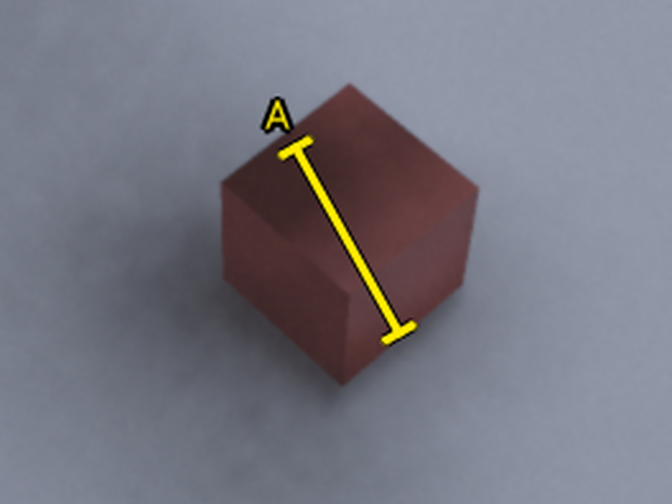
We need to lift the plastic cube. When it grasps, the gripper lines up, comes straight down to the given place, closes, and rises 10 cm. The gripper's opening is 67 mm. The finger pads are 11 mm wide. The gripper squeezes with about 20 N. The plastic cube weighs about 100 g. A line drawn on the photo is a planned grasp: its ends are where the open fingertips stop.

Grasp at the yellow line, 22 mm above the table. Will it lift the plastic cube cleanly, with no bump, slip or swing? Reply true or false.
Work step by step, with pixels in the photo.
Open fingertips: (295, 147) and (398, 333)
Way in: clear.
The fingers overlap it by 27 mm from their tips.
Width at the pads: 54 mm
Once gripped, the pads press on it about 20° from head-on.
Weight: about 100 g
Center of mass: (346, 234), 1 mm horizontally from the middle of where it's gripped
The pads can hold that.
Answer: true
